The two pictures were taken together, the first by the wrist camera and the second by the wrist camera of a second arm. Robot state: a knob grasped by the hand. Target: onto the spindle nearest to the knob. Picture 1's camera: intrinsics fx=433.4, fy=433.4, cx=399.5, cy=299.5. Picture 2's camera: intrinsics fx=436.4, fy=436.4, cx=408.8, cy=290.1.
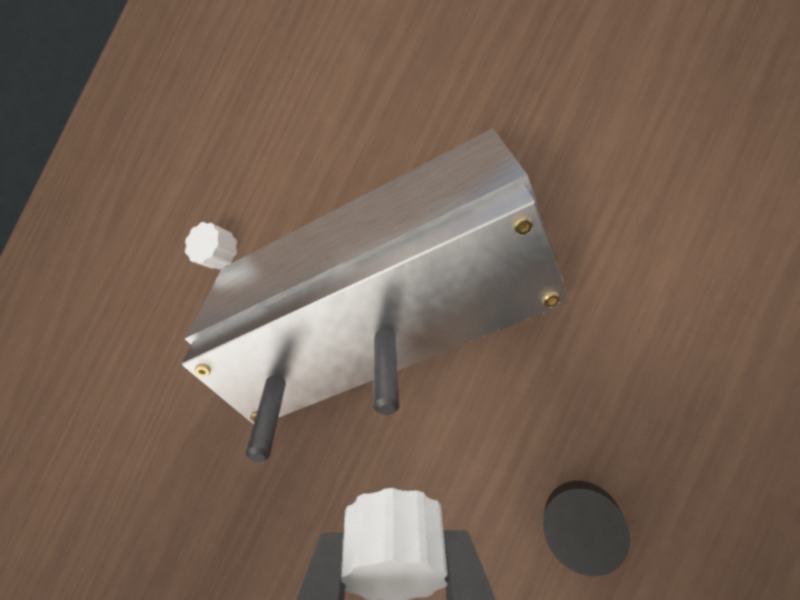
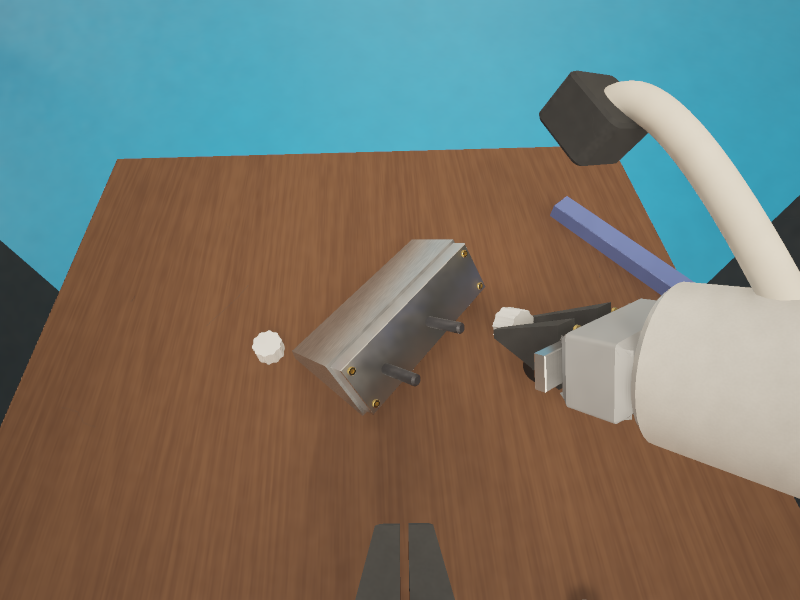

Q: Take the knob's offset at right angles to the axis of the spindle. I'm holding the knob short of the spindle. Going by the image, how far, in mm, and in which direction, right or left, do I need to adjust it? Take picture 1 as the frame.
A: 1.2 mm, left

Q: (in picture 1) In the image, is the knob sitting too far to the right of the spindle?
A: Yes

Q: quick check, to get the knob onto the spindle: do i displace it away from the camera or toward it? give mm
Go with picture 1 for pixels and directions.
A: away from the camera, 7.9 mm
